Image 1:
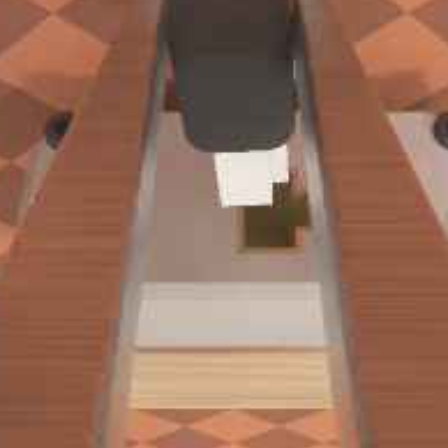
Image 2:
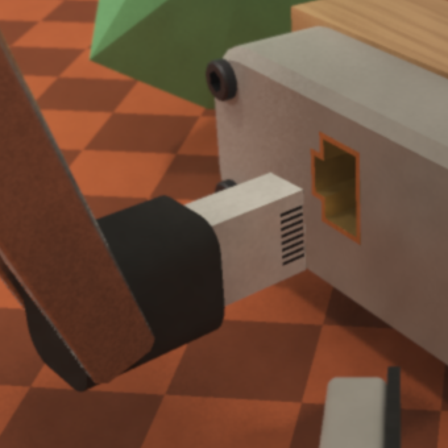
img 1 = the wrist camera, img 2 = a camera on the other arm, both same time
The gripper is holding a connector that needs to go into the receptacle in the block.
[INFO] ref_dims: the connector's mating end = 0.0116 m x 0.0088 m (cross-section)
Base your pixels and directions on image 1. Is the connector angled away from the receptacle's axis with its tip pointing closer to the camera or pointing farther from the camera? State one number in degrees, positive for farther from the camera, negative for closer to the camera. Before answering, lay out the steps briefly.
If it were straight, the connector would be seen about 33° from end-on
It's seen about 33° from end-on
Its rear end leans 33 - 33 = 0°
=> 0
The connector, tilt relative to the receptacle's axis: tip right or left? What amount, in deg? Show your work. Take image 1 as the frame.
Tip at (246, 168)
30 mm back along its center line: (230, 20)
If it were straight, that would be at (250, 18)
The difference has a component of 19.5 px left
At about 8.97 px/mm, that's 19.5 / 8.97 = 2.2 mm
Its rear end leans asin(2.2 / 30) = 4° that way, so its tip points right
=> 4° right
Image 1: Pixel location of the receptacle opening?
(268, 209)
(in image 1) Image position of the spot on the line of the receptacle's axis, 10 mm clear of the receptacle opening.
(270, 170)
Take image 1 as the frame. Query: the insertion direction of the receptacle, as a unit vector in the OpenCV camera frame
[0.00, 0.69, 0.72]
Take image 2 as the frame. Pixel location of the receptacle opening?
(340, 188)
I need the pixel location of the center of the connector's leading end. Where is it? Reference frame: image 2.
(289, 220)
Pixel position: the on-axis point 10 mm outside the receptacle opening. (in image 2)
(279, 210)
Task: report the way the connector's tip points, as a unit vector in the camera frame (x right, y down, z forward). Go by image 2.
[0.72, -0.30, 0.63]
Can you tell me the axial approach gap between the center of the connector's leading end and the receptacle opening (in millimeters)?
10.5
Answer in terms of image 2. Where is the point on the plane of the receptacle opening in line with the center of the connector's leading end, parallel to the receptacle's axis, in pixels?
(354, 196)
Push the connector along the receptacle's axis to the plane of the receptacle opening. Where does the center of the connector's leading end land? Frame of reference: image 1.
(245, 209)
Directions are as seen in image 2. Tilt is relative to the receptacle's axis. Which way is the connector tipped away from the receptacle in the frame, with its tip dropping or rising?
rising
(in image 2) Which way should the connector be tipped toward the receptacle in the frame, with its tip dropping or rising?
dropping
